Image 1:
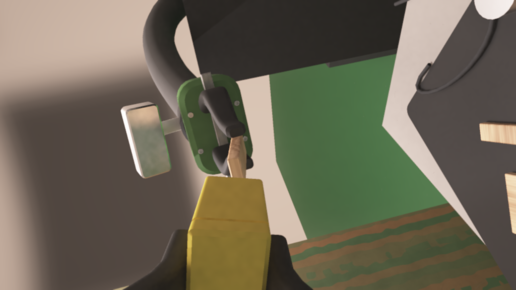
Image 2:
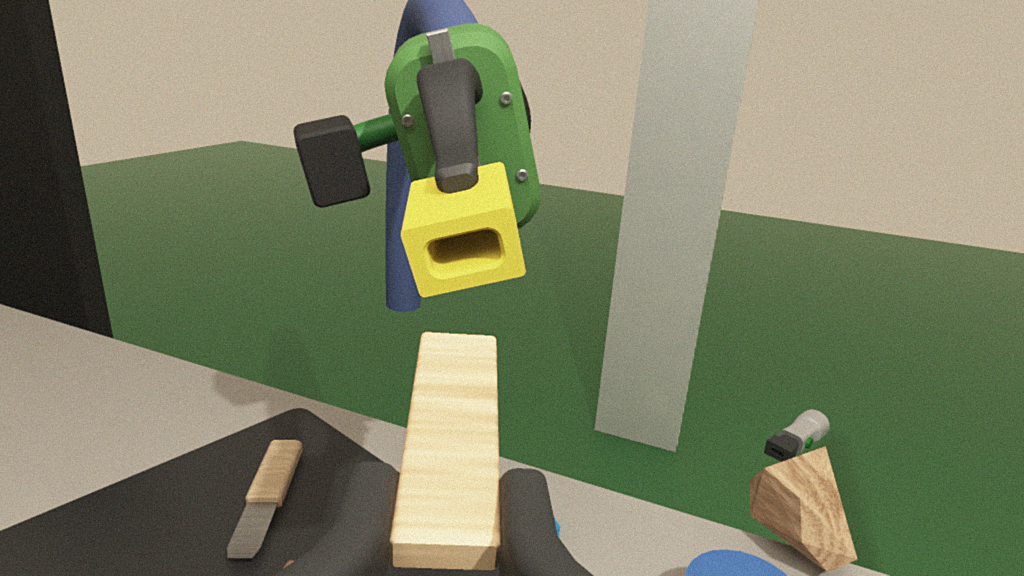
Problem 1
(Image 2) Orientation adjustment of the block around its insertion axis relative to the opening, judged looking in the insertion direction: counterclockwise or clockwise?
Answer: counterclockwise

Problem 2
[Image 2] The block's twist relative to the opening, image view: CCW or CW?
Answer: CW

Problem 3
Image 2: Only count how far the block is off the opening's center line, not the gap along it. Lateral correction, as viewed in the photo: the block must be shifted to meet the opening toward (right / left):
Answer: Right

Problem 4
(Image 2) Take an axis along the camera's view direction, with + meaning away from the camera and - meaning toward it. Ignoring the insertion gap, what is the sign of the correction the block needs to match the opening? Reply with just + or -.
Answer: -

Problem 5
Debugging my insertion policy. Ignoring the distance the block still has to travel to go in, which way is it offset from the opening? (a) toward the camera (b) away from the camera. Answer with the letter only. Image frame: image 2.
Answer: b

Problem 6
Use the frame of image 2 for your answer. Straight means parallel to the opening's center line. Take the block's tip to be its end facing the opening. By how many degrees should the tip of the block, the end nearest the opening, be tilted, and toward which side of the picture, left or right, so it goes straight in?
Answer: 2° to the left

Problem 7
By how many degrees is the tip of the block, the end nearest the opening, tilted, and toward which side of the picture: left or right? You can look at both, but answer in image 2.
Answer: 2° to the right
